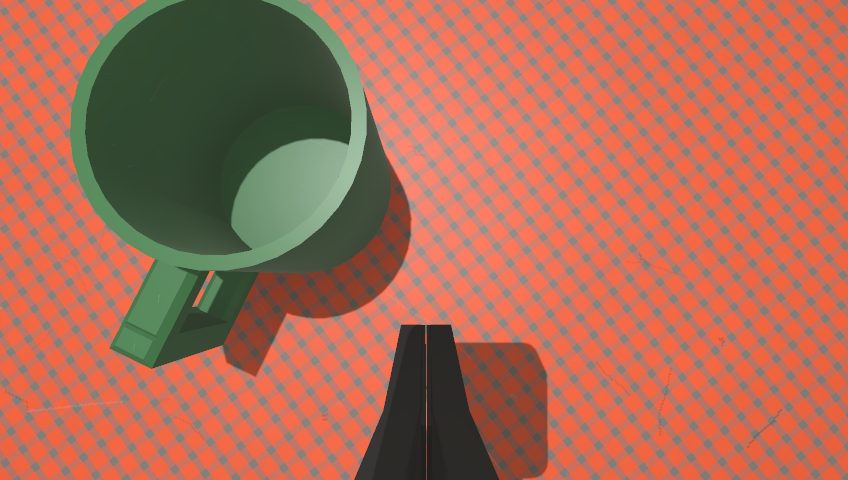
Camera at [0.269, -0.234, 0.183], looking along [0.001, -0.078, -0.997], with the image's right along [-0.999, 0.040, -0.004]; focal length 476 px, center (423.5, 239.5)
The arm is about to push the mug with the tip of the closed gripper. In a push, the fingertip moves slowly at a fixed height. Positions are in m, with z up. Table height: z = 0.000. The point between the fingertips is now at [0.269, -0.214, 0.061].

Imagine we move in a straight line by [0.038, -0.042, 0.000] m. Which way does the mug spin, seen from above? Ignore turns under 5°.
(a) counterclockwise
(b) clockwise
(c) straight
c

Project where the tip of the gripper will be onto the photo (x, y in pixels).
[272, 197]
